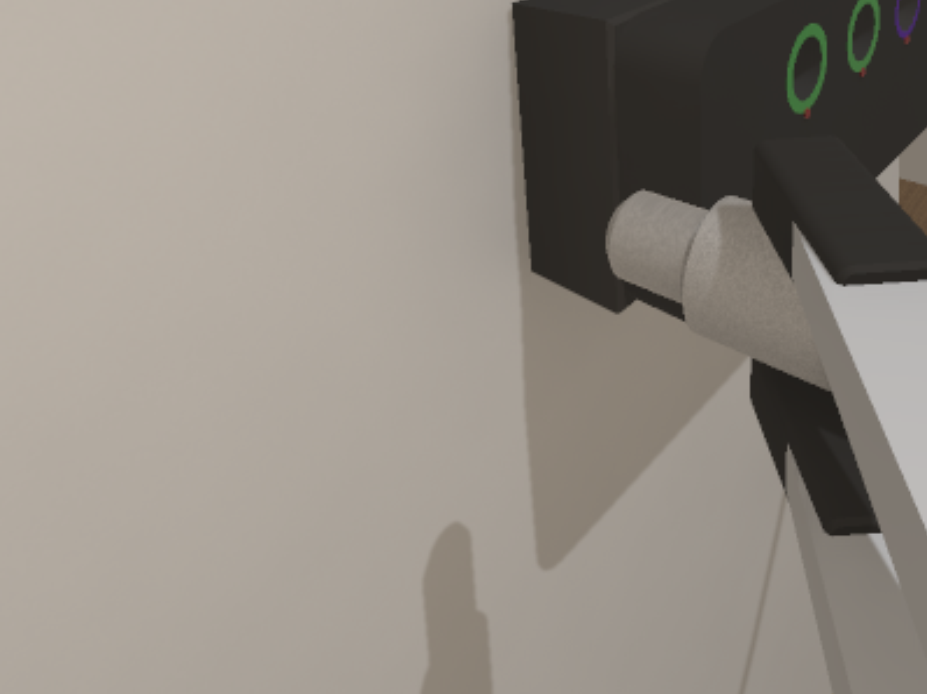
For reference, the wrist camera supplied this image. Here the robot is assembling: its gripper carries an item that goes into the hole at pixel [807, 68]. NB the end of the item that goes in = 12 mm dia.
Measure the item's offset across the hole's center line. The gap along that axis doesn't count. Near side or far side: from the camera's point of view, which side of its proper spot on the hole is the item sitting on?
Near side
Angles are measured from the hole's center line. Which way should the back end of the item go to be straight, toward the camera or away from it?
Toward the camera, by 3°.
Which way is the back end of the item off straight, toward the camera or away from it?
Away from the camera, by 3°.
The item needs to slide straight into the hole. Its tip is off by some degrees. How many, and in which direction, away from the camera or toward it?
3 degrees, toward the camera.
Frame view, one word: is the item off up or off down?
down
